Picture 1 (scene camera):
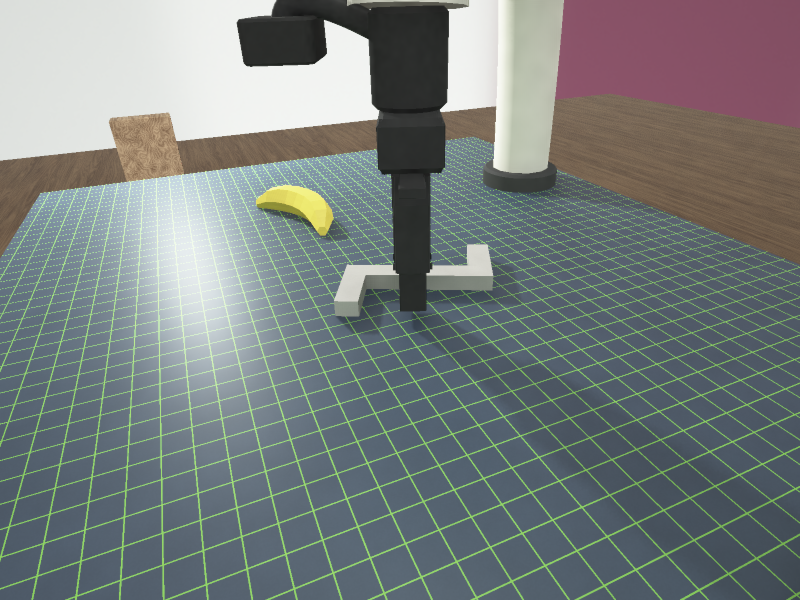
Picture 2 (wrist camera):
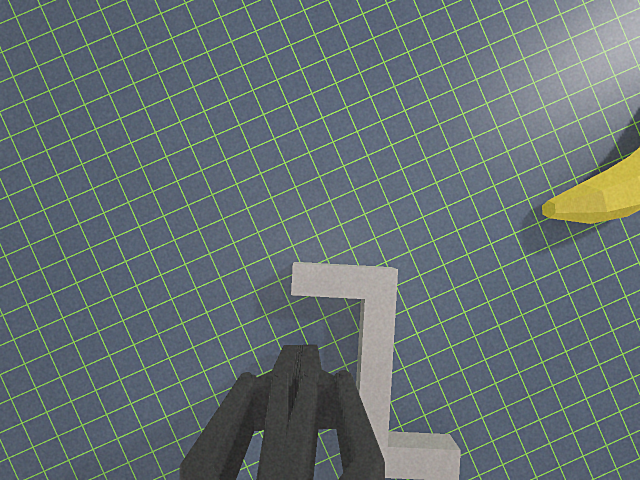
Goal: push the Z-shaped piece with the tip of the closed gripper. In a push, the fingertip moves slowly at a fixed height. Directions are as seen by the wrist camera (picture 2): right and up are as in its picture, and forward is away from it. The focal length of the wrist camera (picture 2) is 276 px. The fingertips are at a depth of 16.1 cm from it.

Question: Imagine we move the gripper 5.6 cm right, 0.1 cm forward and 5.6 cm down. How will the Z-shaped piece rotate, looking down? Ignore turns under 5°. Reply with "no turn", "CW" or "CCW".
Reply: CCW

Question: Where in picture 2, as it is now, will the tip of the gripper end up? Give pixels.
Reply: [395, 454]

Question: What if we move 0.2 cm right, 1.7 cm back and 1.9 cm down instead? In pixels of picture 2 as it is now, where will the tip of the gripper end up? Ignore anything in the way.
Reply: [303, 411]
